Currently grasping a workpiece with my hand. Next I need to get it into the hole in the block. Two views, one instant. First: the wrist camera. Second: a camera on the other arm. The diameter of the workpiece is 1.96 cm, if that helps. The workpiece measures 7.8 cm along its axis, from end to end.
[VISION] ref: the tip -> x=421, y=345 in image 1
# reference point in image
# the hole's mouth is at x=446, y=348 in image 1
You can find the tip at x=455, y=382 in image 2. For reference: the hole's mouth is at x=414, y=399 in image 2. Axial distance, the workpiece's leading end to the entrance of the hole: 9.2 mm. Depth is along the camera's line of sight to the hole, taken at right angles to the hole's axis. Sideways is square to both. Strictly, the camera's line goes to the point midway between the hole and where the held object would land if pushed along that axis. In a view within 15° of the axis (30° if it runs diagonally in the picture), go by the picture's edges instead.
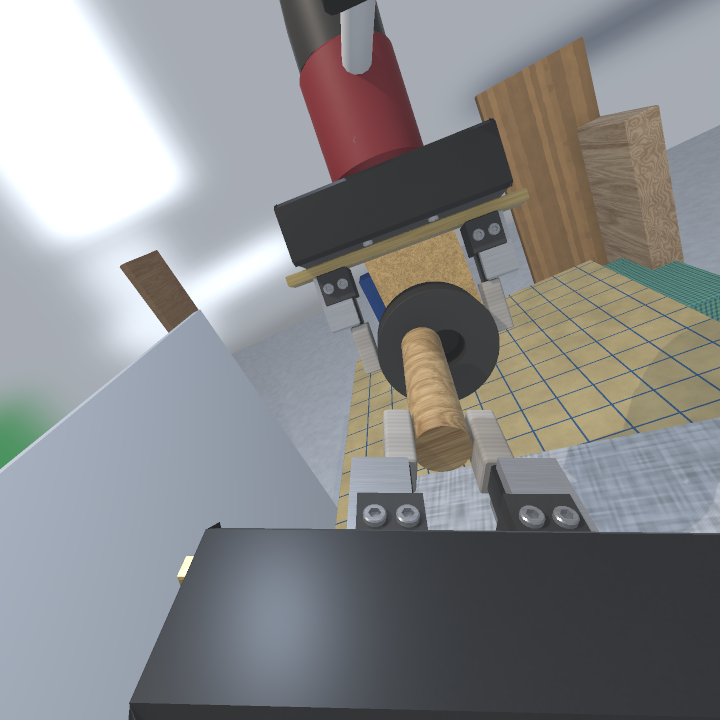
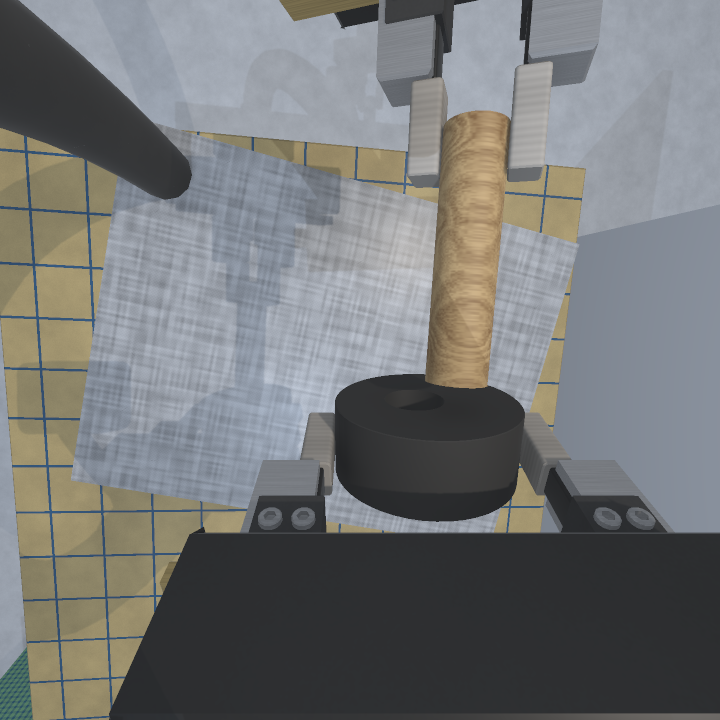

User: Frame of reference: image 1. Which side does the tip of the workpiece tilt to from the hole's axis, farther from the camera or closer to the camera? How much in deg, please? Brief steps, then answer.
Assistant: If it were straight, the workpiece would be seen about 18° from end-on
It's seen about 27° from end-on
Its tail end leans 27 - 18 = 9° farther from the camera, so its tip points closer to the camera
=> 9° closer
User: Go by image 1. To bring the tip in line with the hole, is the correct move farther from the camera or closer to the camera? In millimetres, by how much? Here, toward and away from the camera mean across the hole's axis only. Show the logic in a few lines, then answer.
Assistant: Image 1: tip at x=421, y=345, hole at x=446, y=348
Image 2: tip at x=455, y=382, hole at x=414, y=399
Let g be the gap along the axis, d the offset away from image 1's camera, and s the offset to the right in image 1
s ≈ -11.0 mm
In image 1 it looks -6.9 mm out along the axis: 0.34 g + 0.94 d + 0.07 s = -6.9
In image 2 it looks 6.1 mm out along the axis: 0.94 g + 0.34 d - 0.08 s = 6.1
Solving: g = 9.1 mm, d = -9.8 mm
=> 9.8 mm farther
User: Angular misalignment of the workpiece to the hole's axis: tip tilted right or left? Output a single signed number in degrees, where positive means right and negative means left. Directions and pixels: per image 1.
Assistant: +3
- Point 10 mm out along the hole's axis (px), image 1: x=449, y=354
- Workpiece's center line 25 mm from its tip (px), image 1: x=426, y=370
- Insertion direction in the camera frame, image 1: [0.05, -0.33, 0.94]
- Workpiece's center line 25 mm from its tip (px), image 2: x=462, y=304
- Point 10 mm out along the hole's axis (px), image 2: x=415, y=371
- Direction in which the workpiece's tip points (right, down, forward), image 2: [-0.05, 0.99, 0.11]
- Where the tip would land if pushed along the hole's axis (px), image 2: x=453, y=409
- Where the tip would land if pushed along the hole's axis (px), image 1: x=419, y=340
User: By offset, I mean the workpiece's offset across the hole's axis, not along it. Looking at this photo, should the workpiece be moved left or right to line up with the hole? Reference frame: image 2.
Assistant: It should be moved left.
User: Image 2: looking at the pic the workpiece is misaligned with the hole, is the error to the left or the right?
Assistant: to the right
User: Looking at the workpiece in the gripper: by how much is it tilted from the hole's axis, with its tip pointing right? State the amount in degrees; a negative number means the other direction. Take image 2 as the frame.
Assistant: -1
